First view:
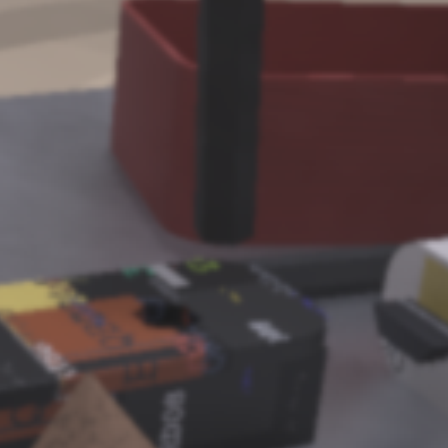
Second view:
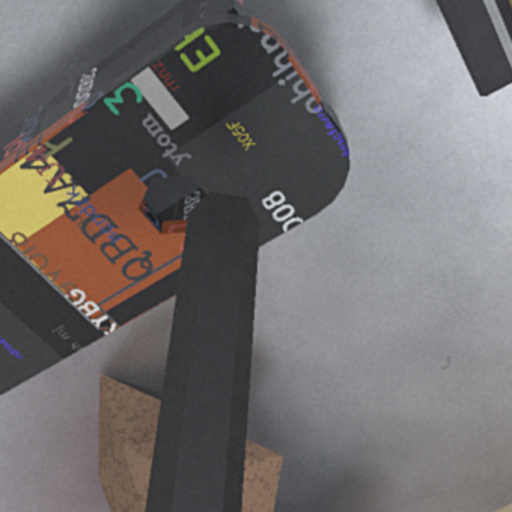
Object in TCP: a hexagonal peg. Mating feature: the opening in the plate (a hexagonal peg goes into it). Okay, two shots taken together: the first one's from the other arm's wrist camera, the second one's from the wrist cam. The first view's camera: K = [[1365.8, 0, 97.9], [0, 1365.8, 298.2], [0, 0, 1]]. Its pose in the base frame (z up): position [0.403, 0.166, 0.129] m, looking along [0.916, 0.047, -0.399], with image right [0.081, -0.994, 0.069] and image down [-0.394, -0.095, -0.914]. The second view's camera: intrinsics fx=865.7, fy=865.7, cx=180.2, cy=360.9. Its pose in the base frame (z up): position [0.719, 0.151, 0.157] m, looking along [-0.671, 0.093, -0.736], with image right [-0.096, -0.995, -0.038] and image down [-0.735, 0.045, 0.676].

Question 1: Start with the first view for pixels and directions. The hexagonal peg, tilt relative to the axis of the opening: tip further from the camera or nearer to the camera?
further

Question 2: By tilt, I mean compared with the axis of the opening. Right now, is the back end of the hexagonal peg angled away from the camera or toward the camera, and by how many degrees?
Toward the camera, 8 degrees

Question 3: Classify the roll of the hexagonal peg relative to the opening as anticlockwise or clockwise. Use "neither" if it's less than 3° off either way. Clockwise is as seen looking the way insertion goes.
clockwise

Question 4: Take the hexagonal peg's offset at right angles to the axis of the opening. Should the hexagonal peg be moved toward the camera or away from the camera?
toward the camera

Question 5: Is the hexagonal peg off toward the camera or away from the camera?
away from the camera
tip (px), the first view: [223, 232]
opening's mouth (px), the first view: [166, 316]
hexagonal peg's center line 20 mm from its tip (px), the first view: [227, 133]
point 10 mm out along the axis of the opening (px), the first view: [171, 266]
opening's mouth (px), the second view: [175, 205]
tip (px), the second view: [224, 218]
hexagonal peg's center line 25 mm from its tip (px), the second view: [211, 336]
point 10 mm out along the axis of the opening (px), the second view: [172, 237]
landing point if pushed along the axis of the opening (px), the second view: [224, 169]
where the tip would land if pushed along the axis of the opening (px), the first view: [215, 307]

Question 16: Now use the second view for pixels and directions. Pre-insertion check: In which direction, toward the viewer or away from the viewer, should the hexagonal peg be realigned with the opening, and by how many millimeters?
Away from the viewer, 7.6 mm

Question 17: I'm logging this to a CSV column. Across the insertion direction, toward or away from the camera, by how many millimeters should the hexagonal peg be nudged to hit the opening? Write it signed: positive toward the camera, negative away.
-7.6
